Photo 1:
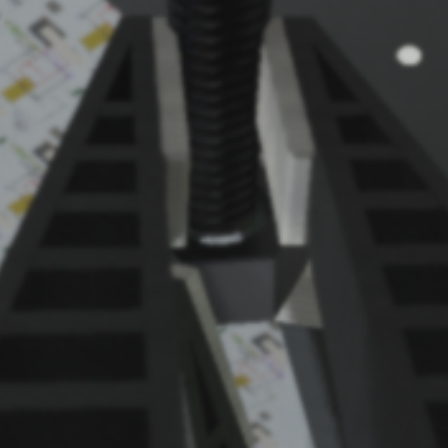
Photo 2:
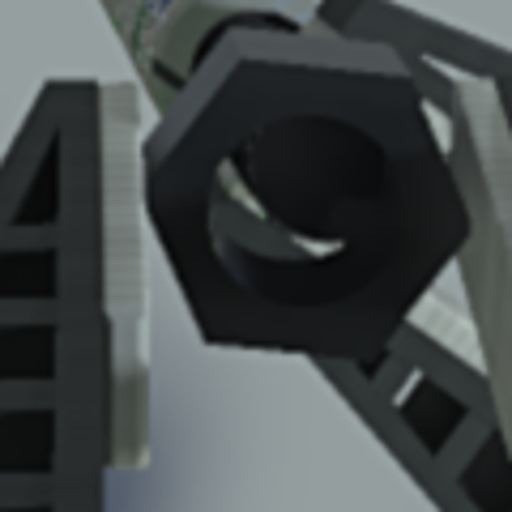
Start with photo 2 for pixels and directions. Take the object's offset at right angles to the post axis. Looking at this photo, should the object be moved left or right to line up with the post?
It should be moved right.

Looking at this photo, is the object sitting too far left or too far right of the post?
It's sitting too far left.

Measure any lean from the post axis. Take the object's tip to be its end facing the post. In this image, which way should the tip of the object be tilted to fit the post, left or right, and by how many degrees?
Left, 3 degrees

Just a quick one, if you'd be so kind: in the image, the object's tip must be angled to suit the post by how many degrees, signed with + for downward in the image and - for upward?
+4°
